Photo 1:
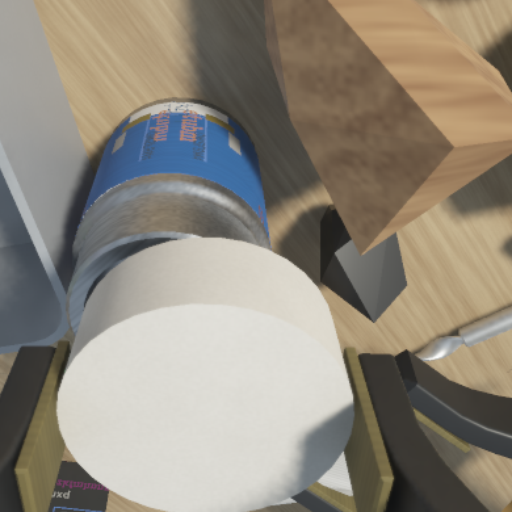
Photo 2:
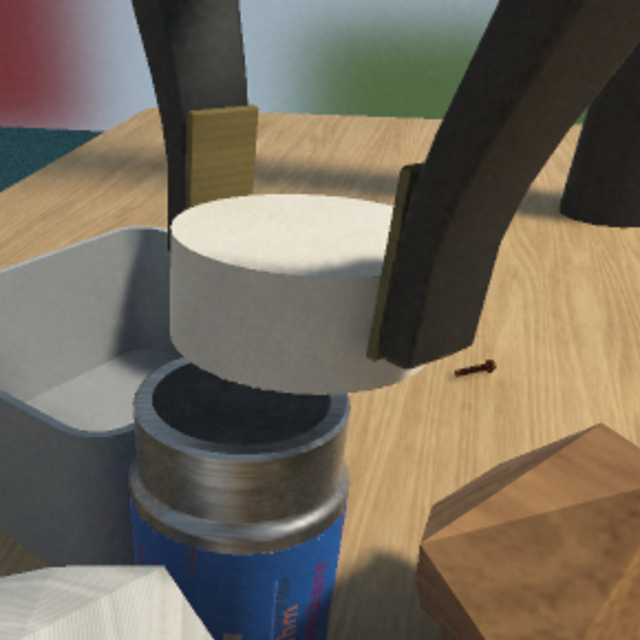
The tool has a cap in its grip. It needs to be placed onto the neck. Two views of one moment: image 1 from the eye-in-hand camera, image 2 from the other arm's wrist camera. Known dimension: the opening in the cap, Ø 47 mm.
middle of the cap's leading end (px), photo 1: [207, 345]
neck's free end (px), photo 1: [167, 319]
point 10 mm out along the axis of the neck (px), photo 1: [164, 351]
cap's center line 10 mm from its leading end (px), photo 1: [206, 381]
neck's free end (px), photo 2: [240, 396]
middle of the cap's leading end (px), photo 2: [298, 335]
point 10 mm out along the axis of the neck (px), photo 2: [242, 352]
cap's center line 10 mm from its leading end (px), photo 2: [304, 283]
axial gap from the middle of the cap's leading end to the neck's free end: 15.0 mm
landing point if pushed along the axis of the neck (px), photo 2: [292, 403]
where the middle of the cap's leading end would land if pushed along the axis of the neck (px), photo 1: [207, 296]
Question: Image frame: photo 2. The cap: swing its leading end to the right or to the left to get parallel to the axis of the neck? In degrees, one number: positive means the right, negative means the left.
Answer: 2
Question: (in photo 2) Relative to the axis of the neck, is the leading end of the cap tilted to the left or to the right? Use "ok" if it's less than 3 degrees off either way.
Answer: ok
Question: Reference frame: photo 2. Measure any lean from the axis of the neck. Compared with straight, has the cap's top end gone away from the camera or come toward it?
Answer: Away
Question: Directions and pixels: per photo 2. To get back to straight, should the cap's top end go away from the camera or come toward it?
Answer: Toward
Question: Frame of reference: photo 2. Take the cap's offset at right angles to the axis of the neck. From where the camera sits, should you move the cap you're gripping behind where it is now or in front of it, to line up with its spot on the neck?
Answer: Behind
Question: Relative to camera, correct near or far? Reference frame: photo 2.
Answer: Far
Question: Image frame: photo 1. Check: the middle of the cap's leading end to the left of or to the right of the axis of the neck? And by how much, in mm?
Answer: right, 8.5 mm
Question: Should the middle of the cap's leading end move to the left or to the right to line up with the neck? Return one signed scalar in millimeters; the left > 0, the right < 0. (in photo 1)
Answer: 8.5
